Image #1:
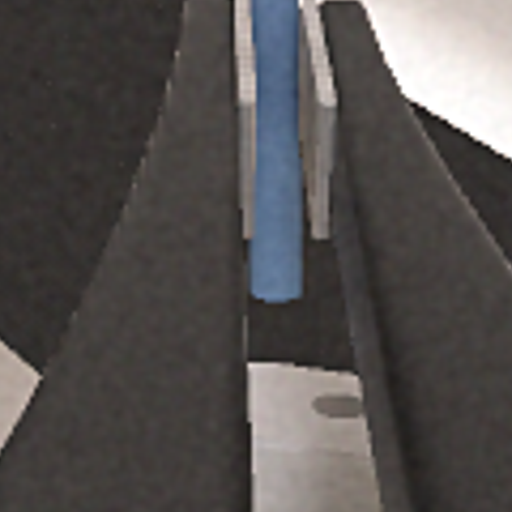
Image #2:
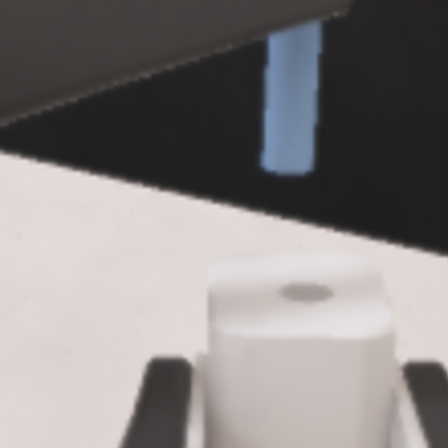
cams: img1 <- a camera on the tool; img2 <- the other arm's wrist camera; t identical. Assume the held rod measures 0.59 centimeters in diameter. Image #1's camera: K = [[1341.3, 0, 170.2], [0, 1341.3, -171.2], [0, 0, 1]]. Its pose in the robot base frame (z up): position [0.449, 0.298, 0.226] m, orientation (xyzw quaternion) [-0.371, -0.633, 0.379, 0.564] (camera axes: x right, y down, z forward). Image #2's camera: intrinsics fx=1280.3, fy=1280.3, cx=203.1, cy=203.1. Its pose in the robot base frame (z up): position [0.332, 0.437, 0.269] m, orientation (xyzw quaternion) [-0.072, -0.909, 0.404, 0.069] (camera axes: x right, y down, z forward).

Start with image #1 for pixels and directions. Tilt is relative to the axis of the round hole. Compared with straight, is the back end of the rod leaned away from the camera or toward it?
Away from the camera
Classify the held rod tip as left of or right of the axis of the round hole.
Left
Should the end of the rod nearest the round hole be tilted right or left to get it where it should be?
left
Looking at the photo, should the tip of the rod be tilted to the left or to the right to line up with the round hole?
To the left.
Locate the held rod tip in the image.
(275,292)
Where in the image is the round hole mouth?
(340,406)
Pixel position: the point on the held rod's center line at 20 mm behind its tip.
(273,121)
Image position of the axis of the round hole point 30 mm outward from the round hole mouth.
(344,151)
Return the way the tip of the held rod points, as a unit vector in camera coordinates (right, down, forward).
[0.01, 1.00, -0.02]
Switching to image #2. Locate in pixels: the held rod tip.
(287,167)
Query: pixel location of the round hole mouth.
(306,292)
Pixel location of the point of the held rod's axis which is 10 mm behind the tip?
(291,85)
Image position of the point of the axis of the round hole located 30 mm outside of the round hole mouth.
(315,41)
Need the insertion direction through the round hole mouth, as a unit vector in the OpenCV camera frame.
[-0.01, 0.96, 0.29]
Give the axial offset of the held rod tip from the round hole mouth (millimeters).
13.3
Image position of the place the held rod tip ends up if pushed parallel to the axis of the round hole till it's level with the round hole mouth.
(284,270)
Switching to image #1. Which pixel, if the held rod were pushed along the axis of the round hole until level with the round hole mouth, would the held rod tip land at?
(273,404)
